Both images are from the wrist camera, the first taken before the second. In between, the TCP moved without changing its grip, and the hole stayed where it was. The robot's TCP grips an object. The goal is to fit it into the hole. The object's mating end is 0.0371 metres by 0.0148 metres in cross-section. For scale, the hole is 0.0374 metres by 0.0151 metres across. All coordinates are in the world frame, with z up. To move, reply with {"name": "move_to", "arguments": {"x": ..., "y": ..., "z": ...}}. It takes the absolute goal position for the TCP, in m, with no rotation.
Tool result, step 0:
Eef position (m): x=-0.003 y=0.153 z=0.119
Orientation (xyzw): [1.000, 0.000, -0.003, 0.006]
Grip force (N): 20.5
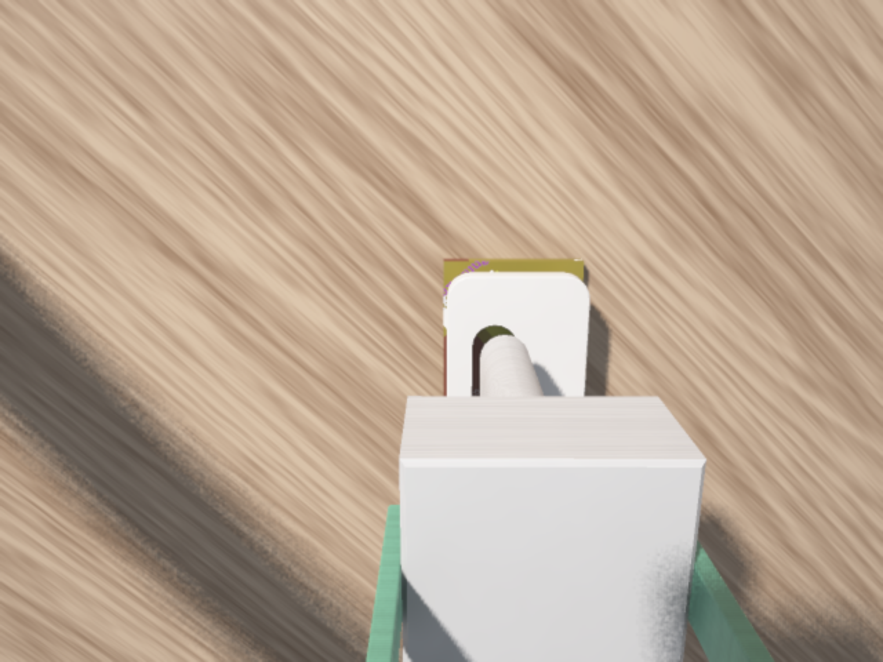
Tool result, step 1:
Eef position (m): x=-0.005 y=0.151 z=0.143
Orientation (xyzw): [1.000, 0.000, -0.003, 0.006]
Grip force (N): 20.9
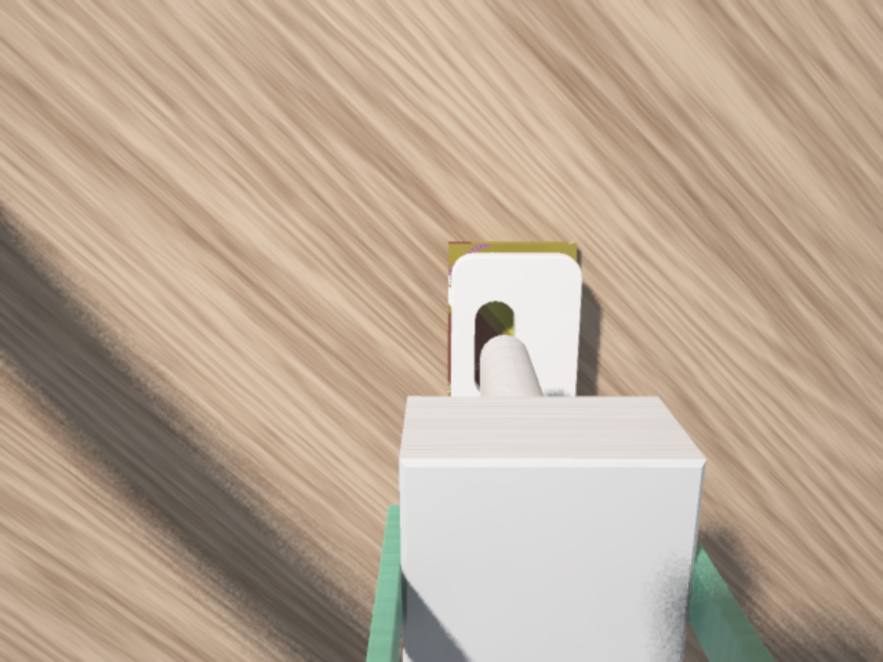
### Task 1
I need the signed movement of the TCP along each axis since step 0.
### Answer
x=-0.002 y=-0.002 z=0.024
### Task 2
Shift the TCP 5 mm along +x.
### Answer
{"name": "move_to", "arguments": {"x": 0.000, "y": 0.151, "z": 0.143}}
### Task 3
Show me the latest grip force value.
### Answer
20.9 N
